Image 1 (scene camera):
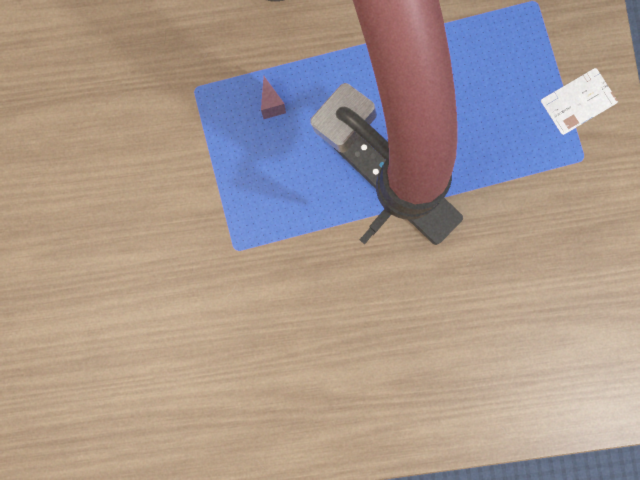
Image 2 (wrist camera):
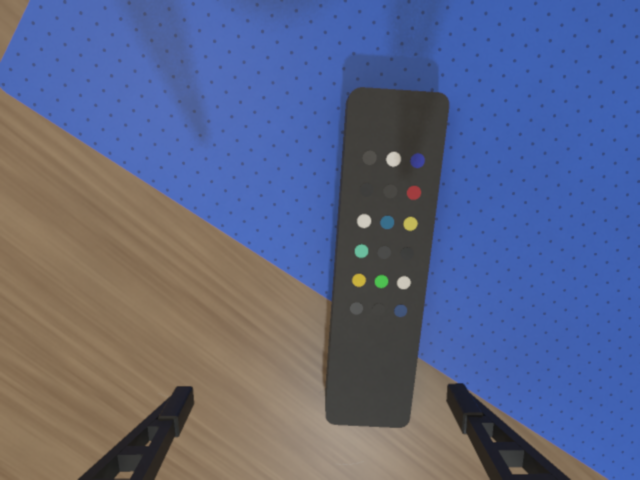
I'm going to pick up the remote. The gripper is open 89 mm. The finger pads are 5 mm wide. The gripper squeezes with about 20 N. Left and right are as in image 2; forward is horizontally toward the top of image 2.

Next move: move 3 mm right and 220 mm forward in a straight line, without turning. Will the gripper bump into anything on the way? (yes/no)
no
